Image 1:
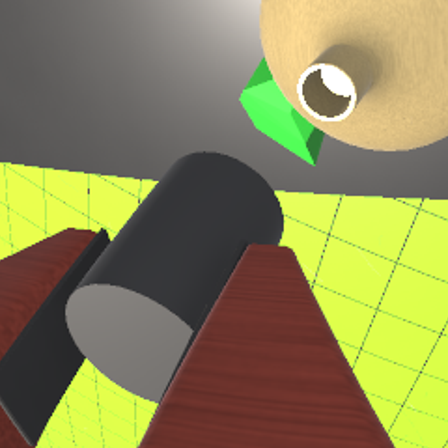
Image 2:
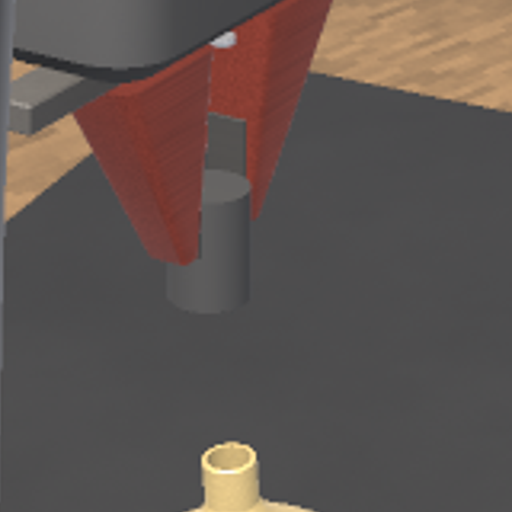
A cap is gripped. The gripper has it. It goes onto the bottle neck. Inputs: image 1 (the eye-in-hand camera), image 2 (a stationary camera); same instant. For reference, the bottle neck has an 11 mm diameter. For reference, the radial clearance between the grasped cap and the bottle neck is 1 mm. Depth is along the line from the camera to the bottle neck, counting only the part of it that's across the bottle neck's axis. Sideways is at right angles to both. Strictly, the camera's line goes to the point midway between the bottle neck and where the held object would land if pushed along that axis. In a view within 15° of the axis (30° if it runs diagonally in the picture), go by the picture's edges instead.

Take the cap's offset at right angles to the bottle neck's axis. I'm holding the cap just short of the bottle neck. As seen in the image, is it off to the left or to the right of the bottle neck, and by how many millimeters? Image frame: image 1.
To the left, 0.8 mm
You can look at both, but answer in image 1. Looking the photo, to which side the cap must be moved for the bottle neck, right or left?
Right
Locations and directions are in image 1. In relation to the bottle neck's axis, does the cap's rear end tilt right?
Yes
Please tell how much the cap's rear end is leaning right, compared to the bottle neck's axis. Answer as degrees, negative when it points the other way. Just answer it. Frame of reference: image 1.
5
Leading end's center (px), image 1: (222, 208)
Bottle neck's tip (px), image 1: (326, 93)
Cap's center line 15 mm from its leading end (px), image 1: (174, 289)
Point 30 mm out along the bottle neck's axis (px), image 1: (252, 182)
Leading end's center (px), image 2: (209, 296)
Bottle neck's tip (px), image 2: (228, 457)
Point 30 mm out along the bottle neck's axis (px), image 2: (217, 332)
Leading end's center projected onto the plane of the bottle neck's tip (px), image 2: (224, 457)
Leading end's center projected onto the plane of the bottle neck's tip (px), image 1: (324, 88)
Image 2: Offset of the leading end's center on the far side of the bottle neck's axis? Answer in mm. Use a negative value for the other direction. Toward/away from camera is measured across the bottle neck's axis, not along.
0.4
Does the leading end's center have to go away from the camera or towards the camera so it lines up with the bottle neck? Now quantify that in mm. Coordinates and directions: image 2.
0.4 mm towards
